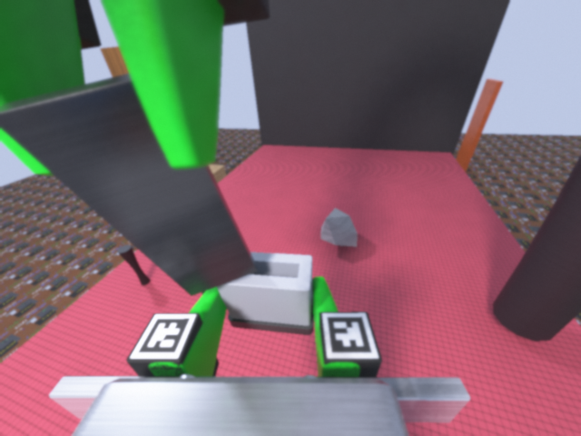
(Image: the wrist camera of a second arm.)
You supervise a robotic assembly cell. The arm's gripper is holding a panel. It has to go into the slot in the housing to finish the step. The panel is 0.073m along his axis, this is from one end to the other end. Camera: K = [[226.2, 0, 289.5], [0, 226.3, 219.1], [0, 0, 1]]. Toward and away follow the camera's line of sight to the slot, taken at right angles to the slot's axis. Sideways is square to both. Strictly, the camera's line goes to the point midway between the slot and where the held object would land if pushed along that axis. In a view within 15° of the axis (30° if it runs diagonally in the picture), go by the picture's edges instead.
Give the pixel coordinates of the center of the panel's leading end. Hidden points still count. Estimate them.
[224, 277]
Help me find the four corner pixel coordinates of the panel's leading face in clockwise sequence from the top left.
[191, 284], [254, 260], [257, 271], [191, 296]
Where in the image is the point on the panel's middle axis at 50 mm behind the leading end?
[155, 187]
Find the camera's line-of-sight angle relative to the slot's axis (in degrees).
39 deg
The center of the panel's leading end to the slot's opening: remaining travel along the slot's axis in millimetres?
2 mm
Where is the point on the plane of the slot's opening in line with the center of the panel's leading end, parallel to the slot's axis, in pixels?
[225, 280]
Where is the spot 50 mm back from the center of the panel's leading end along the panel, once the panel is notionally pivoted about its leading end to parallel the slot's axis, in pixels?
[180, 169]
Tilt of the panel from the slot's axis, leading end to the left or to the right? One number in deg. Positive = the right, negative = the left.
+7
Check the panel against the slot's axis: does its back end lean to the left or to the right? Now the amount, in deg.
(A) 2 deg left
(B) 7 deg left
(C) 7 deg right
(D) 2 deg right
B
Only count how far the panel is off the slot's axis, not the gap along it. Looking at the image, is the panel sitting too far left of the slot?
Yes
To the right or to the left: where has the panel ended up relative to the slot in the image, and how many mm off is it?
To the left, 17 mm
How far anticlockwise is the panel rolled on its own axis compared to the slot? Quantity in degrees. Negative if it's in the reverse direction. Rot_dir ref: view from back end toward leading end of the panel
+26
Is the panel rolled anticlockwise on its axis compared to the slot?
yes
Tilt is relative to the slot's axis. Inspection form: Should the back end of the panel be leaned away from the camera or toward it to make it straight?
The back end should be leaned 7° away from the camera.
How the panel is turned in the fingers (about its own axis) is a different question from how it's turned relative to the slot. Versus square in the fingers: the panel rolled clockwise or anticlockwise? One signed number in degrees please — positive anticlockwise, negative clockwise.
+25
